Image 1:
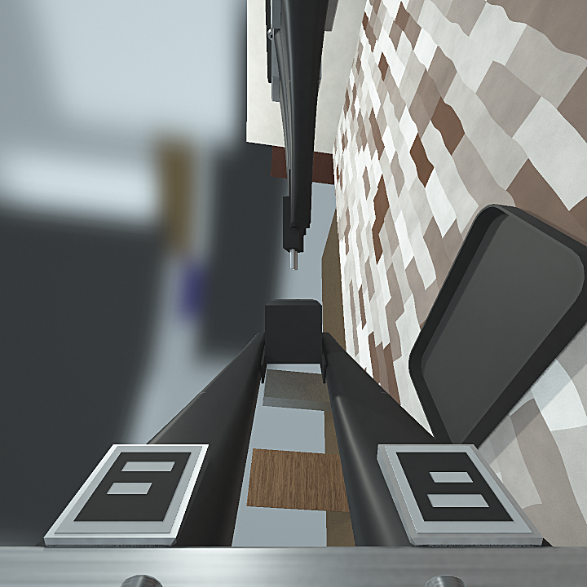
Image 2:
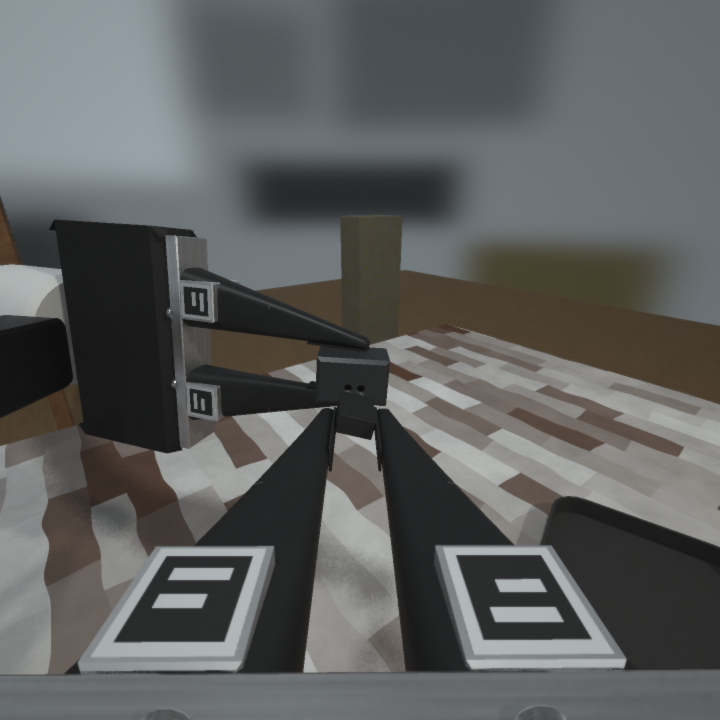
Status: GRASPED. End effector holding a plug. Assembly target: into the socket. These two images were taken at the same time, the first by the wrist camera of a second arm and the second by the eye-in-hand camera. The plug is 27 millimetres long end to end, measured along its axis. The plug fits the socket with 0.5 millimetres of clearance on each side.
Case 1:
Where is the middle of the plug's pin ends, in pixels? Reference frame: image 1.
[293, 269]
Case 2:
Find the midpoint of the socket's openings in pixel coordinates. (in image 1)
[299, 299]
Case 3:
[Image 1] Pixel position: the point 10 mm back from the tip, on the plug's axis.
[293, 243]
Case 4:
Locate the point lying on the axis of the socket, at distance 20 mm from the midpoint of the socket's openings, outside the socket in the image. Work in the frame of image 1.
[299, 247]
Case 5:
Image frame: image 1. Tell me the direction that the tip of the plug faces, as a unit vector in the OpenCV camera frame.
[0.00, 1.00, -0.01]
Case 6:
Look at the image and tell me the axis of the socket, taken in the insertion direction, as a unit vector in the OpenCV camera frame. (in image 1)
[0.00, 1.00, 0.00]
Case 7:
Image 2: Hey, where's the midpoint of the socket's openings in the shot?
[354, 388]
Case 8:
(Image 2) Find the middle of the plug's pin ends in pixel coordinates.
[354, 394]
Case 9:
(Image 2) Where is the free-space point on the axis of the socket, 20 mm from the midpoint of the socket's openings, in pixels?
[354, 409]
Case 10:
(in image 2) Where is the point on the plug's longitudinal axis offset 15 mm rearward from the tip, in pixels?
[355, 411]
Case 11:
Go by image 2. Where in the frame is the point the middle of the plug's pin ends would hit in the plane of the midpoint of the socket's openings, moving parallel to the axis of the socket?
[354, 383]
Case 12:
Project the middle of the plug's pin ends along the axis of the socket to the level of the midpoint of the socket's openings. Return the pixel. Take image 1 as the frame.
[293, 299]
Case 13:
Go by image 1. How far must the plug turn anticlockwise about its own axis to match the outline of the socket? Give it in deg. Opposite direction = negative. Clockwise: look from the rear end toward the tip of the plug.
11
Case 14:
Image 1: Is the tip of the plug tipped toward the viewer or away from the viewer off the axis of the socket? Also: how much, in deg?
1 degree toward
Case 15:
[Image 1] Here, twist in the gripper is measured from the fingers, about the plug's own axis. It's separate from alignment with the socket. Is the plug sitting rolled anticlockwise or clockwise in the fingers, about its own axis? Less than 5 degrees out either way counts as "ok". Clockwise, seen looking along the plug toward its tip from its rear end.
clockwise
